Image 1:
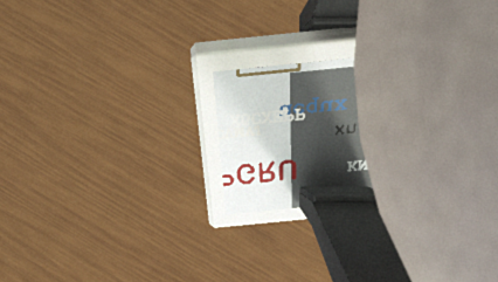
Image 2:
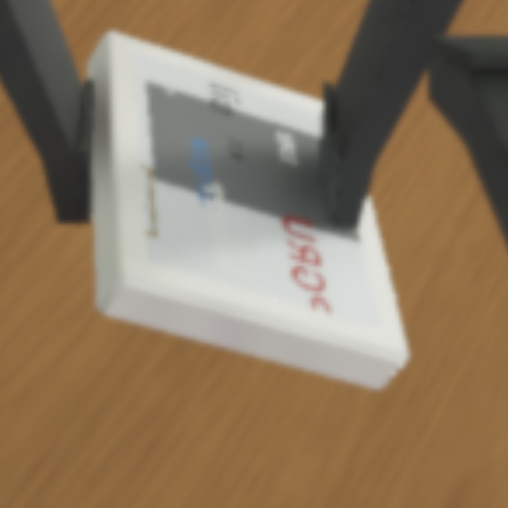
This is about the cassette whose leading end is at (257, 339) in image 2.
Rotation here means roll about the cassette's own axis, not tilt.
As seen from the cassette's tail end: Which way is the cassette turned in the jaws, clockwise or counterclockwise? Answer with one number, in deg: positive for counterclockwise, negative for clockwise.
27

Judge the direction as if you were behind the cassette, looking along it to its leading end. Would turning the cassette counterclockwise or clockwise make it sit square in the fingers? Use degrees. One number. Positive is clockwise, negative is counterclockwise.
27
